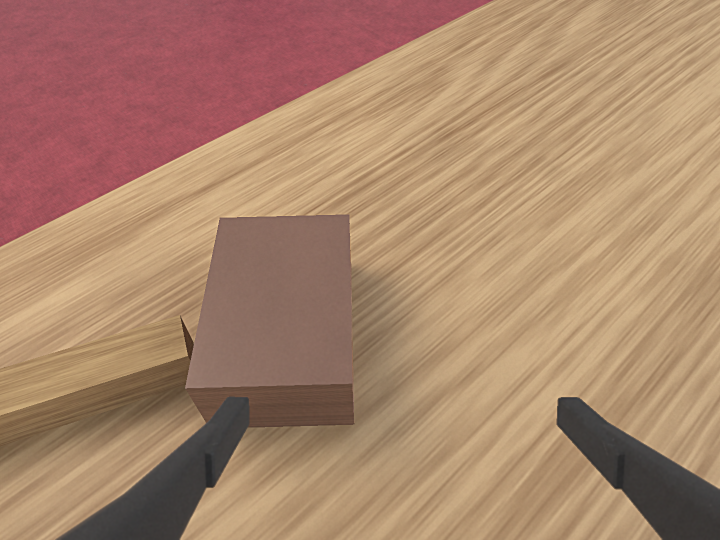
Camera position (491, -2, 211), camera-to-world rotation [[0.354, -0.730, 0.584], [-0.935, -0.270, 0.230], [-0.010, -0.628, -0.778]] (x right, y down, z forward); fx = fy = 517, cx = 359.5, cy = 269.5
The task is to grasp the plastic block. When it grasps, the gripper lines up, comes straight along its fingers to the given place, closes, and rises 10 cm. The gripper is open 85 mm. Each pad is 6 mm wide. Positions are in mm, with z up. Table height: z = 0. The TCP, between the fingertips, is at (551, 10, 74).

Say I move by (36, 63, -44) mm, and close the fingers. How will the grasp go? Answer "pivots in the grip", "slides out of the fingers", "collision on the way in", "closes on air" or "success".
success
